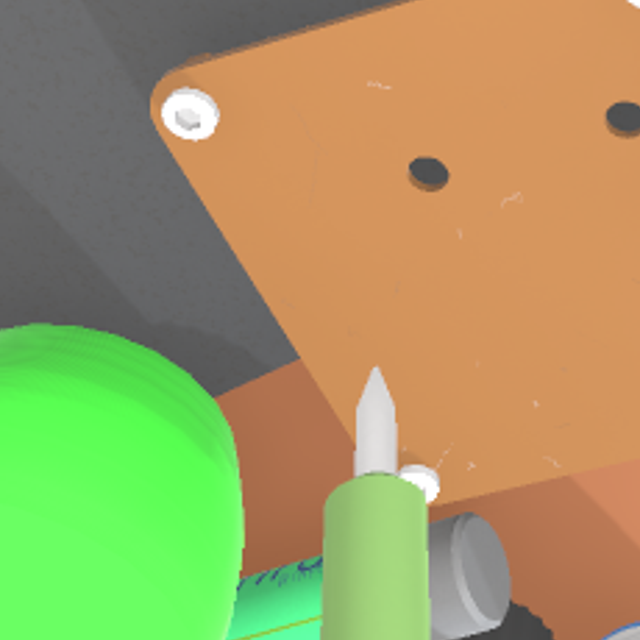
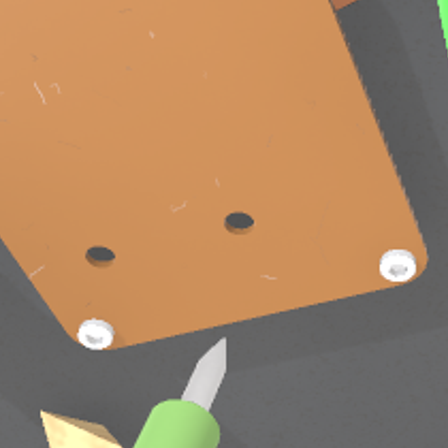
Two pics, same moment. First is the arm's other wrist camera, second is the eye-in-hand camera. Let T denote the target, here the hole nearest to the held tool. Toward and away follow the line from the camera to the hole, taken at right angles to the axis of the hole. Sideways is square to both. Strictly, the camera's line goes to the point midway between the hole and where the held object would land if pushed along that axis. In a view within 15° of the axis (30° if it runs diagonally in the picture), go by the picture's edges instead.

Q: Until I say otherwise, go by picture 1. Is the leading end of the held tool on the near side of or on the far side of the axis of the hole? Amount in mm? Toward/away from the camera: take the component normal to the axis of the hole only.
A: 5 mm to the far side
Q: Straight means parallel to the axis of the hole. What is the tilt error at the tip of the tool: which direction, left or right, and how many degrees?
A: Left, 12°
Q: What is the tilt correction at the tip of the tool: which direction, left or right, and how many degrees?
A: Right, 12°
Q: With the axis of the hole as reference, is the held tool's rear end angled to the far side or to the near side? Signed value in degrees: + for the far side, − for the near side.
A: 4
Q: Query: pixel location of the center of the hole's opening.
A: (427, 174)
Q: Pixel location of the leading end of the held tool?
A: (375, 368)
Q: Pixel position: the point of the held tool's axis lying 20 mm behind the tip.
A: (375, 518)
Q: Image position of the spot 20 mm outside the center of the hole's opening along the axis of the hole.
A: (397, 271)
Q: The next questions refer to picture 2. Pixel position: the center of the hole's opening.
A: (239, 223)
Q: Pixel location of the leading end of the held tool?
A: (224, 339)
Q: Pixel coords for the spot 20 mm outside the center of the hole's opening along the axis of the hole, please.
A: (228, 308)
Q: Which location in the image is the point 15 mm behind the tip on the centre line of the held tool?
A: (192, 409)
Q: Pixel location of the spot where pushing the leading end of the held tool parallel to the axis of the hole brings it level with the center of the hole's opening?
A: (242, 202)
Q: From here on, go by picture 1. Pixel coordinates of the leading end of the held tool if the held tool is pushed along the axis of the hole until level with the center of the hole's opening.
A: (425, 206)
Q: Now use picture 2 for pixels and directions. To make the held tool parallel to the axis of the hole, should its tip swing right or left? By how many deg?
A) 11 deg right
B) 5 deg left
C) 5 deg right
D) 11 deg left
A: D
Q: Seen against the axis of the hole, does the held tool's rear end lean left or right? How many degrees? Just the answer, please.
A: 11 deg left
